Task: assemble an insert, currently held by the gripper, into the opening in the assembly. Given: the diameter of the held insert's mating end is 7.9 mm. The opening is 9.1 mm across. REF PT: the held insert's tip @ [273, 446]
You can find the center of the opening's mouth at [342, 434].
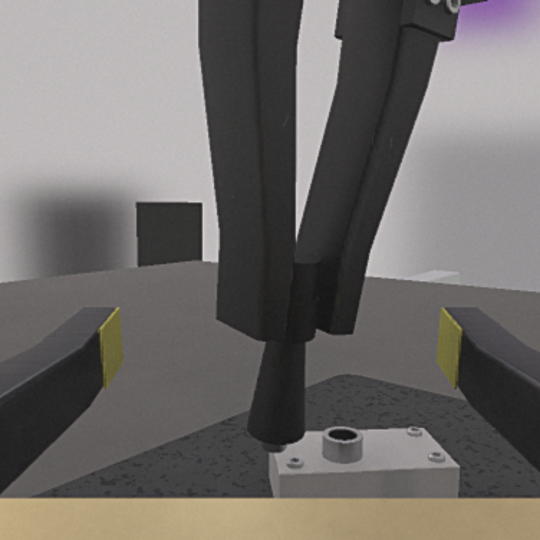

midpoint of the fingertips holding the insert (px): [285, 325]
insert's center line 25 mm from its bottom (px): [282, 370]
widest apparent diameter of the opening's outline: 28 px
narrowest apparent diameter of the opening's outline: 11 px
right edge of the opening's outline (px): [356, 434]
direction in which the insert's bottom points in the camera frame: [-0.10, 0.95, 0.28]
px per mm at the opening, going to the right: 3.1
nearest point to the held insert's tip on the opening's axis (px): [342, 428]
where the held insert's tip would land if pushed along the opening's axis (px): [273, 452]
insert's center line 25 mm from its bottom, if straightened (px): [274, 365]
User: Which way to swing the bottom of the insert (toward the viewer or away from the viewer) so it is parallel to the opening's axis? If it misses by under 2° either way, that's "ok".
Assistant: toward
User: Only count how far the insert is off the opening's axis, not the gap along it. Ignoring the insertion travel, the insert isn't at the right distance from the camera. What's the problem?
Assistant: It's too close to the camera.
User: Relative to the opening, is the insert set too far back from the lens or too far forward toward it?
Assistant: Too far forward toward the lens, 15.4 mm.
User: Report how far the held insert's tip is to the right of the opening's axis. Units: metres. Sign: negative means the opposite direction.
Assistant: -0.0215
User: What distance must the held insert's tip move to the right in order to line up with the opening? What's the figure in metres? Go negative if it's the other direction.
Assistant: 0.0215
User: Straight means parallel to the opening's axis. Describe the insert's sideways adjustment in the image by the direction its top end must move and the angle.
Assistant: Left, 5.8°
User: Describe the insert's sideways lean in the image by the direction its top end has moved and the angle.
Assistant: Right, 5.8°
